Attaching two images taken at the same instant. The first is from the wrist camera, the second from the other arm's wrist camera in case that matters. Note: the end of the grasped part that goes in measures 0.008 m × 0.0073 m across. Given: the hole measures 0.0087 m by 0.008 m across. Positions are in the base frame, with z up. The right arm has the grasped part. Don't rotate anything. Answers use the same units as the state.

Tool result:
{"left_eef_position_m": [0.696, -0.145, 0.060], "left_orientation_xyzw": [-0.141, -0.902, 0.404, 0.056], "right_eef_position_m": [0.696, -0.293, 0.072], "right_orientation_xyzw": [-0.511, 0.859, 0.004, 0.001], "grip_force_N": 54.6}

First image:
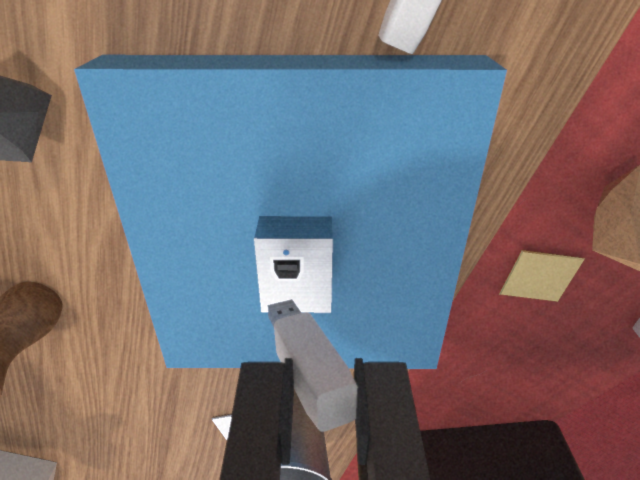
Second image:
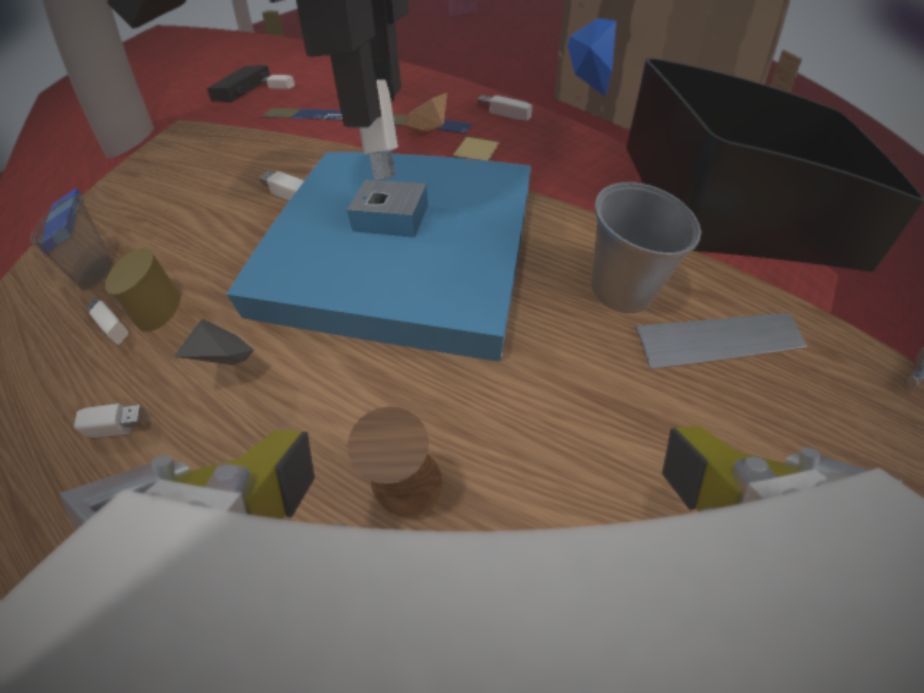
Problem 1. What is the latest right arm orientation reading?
[-0.511, 0.859, 0.004, 0.001]
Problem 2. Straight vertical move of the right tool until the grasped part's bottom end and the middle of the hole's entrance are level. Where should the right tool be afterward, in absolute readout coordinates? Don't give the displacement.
[0.696, -0.293, 0.059]
